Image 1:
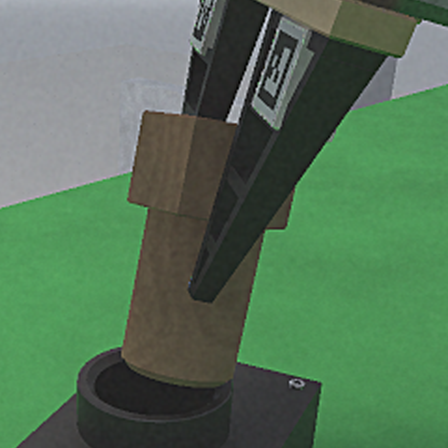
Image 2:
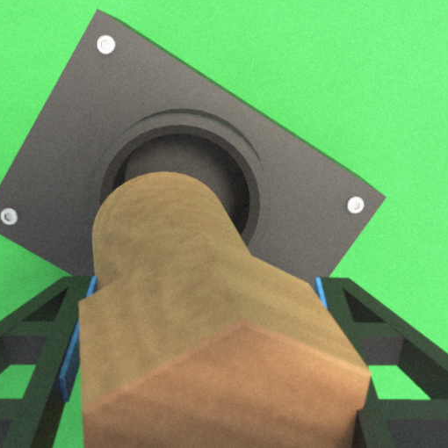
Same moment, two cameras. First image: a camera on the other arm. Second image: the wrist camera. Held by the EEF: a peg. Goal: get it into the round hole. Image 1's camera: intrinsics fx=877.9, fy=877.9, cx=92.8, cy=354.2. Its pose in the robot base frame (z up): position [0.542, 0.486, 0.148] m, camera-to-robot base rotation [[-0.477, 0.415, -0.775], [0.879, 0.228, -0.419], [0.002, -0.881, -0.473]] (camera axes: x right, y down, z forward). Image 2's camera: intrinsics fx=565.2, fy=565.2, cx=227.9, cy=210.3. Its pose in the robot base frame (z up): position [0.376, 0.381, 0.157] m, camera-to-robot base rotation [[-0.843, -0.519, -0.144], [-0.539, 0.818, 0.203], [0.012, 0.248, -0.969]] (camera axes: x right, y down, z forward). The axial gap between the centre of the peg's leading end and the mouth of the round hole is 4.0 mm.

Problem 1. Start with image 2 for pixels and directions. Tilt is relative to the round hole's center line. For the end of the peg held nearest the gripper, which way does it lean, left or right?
right

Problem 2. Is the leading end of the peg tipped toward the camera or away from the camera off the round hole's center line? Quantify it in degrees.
Toward, 6°

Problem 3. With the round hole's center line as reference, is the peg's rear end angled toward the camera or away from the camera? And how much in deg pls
Away, 6°

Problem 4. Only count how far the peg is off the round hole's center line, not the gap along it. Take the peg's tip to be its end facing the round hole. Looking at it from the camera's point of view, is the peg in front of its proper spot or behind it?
behind

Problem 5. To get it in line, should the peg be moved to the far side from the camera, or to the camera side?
To the camera side, 5.4 mm.
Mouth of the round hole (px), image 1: [154, 378]
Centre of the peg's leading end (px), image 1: [175, 372]
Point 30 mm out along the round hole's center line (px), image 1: [159, 266]
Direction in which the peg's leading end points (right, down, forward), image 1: [-0.17, 0.96, 0.23]
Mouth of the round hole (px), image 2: [180, 205]
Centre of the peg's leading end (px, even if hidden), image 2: [160, 230]
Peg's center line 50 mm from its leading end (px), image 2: [214, 402]
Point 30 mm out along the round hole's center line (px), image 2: [166, 249]
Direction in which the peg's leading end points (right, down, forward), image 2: [-0.25, -0.42, 0.88]
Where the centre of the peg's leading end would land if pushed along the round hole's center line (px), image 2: [161, 225]
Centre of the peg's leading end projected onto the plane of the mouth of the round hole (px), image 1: [174, 386]

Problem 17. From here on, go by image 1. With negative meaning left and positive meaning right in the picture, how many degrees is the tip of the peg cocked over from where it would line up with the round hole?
-8°

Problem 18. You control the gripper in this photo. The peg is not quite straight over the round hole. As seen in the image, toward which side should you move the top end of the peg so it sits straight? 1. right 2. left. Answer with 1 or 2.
2
